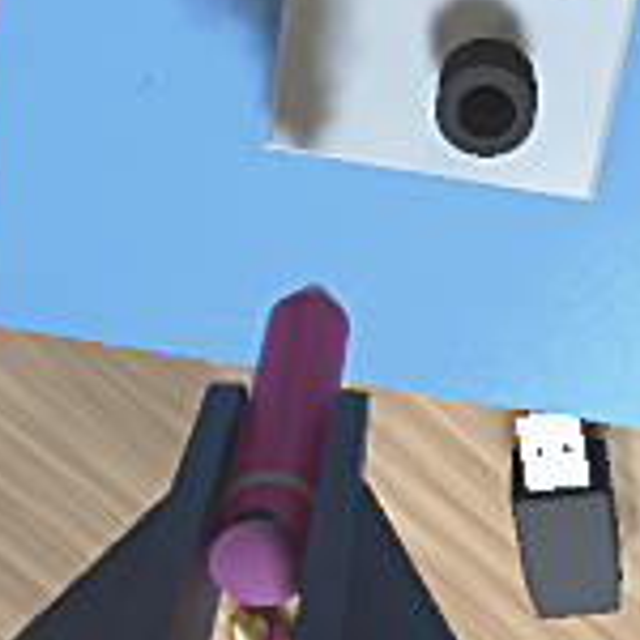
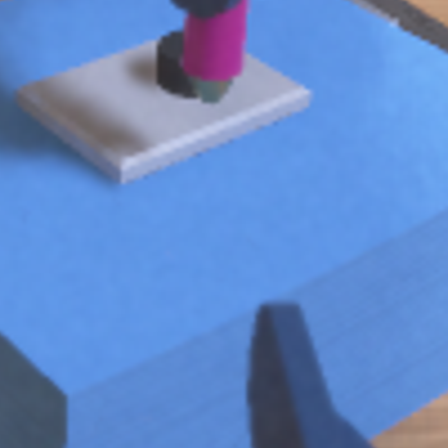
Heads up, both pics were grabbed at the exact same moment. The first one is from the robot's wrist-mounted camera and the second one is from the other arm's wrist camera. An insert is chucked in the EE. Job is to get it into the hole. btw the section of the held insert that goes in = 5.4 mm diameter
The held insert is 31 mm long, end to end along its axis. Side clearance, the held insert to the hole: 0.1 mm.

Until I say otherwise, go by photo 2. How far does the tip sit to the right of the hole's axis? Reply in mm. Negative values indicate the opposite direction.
2.9
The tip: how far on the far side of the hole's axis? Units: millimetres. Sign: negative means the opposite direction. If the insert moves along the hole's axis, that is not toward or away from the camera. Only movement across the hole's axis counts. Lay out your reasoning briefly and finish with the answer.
Photo 2: tip at x=210, y=99, hole at x=191, y=45
Photo 1: tip at x=314, y=295, hole at x=485, y=112
Let g be the gap along the axis, d the offset away from photo 2's camera, and s the offset to the right in photo 2
s ≈ 2.9 mm
In photo 2 it looks -6.6 mm out along the axis: 0.87 g + 0.49 d = -6.6
In photo 1 it looks 17.5 mm out along the axis: 0.5 g - 0.58 d + 0.64 s = 17.5
Solving: g = 5.1 mm, d = -22.6 mm
Final answer: -22.6
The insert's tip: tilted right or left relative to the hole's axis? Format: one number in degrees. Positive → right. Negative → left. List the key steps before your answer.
Tip at x=210, y=99
10 mm back along its center line: x=215, y=28
If it were straight, that would be at x=215, y=29
The difference has a component of 0.2 px right
At about 8.23 px/mm, that's 0.2 / 8.23 = 0.0 mm
Its back end leans asin(0.0 / 10) = 0° that way
Final answer: 0
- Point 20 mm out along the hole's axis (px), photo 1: x=477, y=241
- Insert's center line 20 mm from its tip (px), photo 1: x=283, y=450
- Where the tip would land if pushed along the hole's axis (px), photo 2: x=208, y=133
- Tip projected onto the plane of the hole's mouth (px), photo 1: x=322, y=261
